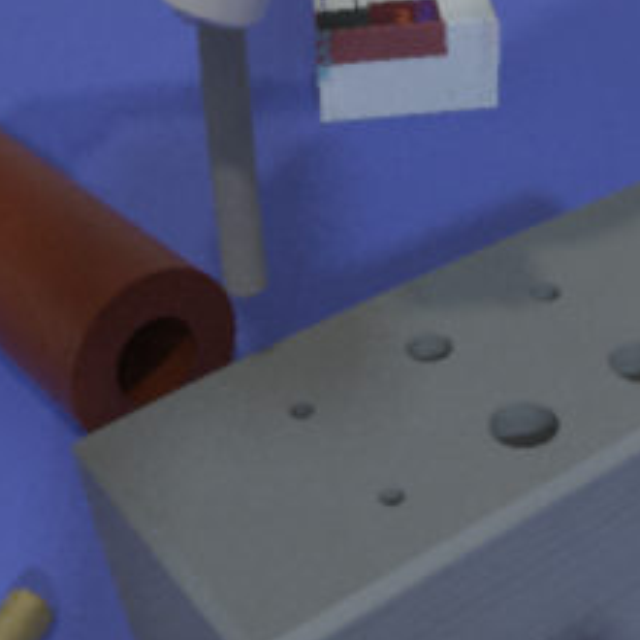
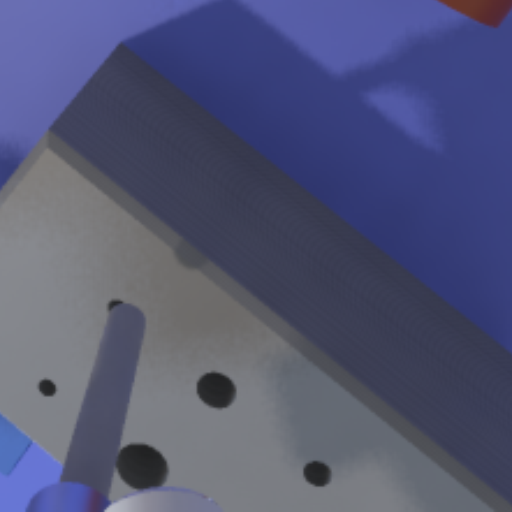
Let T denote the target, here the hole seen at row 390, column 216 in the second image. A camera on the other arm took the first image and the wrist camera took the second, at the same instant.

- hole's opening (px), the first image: (429, 347)
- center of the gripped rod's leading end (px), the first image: (246, 289)
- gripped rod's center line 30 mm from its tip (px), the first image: (221, 32)
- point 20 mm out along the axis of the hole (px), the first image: (422, 203)
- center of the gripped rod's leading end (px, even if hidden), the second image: (127, 318)
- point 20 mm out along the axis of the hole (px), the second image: (196, 499)
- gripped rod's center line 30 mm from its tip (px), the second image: (80, 502)
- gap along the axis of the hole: 13 mm
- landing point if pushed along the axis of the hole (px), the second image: (147, 266)
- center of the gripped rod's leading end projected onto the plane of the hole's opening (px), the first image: (260, 378)

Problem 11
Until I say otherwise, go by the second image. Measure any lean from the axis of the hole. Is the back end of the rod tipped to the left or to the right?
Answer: right

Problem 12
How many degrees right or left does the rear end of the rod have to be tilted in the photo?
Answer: 4° left.

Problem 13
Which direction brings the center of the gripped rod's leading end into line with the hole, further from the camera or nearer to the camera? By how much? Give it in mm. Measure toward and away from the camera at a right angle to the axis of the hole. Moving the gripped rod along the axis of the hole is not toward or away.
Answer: further, 15 mm

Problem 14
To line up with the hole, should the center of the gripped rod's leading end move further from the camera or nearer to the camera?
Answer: further

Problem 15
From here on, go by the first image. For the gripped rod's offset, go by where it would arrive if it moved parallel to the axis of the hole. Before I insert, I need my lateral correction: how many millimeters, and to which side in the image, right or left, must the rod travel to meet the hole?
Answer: 20 mm, right
